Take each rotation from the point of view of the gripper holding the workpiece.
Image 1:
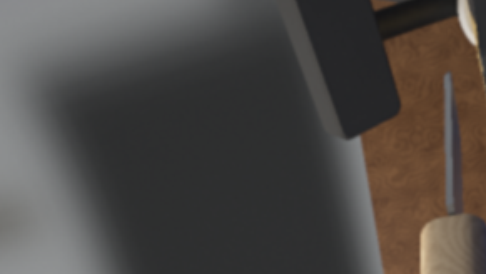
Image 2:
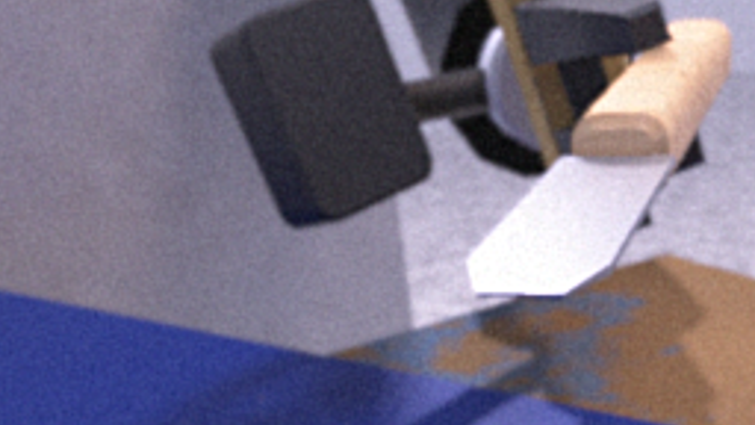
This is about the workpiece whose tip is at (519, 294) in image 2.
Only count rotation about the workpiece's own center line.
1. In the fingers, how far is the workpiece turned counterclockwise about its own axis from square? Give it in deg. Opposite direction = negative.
16
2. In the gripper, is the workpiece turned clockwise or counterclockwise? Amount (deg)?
Counterclockwise, 16 deg
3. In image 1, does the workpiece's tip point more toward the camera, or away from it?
Away
